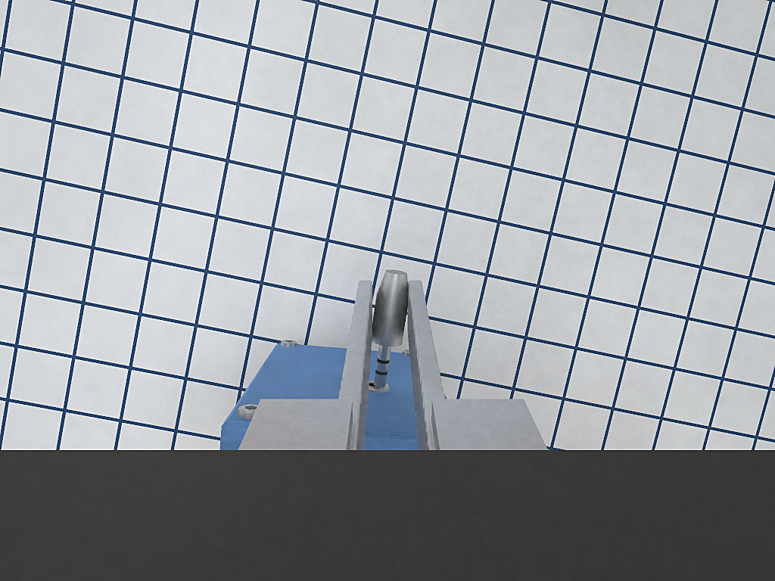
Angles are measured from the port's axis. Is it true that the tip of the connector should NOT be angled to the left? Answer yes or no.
yes
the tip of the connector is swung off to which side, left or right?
left
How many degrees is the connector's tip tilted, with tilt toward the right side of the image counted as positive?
-3°
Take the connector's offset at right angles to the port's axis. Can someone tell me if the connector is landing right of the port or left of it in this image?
It's landing right of it.
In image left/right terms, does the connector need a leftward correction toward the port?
Yes
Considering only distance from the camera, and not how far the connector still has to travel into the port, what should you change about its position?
Move it farther from the camera
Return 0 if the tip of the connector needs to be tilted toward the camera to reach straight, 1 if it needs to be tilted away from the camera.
0
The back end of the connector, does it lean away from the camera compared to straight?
No
